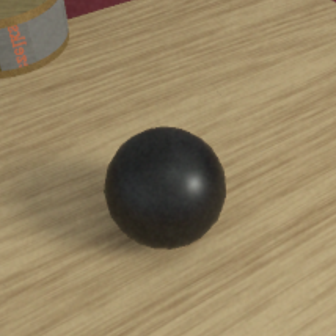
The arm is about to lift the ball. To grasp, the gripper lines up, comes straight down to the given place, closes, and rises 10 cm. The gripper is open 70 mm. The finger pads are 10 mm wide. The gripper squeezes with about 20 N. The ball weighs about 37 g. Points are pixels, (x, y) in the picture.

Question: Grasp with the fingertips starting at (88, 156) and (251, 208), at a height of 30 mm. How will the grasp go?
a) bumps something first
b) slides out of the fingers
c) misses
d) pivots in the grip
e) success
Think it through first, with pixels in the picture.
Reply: Way in: clear.
The fingers overlap it by 19 mm from their tips.
Width at the pads: 46 mm
Once gripped, the pads press on it about 10° from head-on.
Weight: about 37 g
Center of mass: (165, 188), 1 mm horizontally from the middle of where it's gripped
The pads can hold that.
Answer: e
